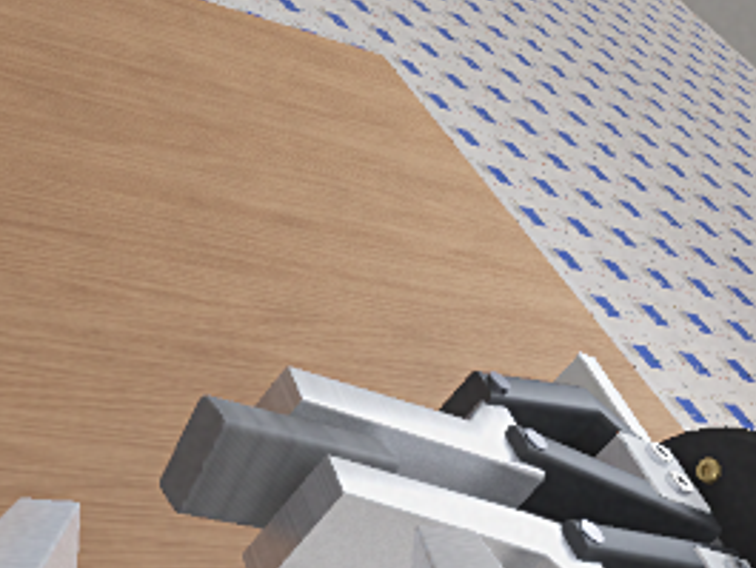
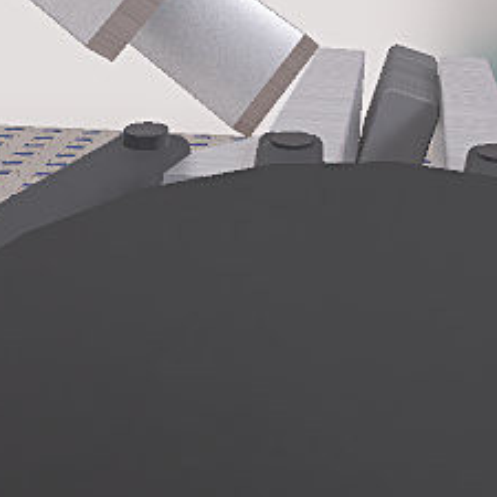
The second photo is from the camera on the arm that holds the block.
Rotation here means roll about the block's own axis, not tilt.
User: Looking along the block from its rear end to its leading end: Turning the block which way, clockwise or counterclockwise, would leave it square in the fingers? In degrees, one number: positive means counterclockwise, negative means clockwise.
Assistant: 15
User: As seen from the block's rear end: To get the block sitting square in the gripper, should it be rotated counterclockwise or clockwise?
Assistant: counterclockwise
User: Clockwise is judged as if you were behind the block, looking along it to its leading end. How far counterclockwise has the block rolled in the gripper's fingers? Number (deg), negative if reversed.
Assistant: -15
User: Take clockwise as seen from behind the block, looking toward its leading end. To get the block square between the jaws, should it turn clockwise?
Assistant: no
